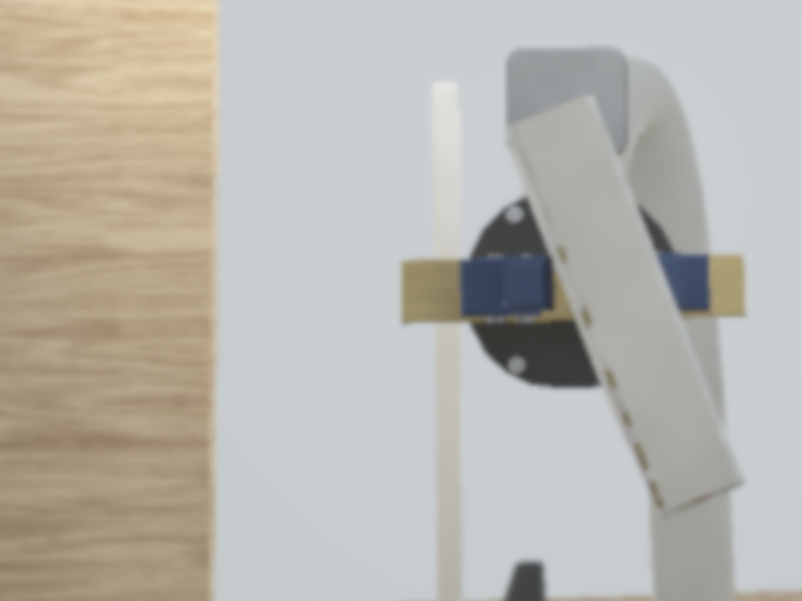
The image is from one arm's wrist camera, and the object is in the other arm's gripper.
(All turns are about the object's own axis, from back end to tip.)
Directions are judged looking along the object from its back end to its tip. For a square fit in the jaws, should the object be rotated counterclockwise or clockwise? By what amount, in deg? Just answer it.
20.6 degrees counterclockwise

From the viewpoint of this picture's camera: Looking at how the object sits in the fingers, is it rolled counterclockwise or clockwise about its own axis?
Counterclockwise

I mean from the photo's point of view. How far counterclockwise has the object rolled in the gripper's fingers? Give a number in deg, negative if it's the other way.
20.6

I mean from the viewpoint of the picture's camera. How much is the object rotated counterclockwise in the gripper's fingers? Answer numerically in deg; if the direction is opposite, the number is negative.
20.6
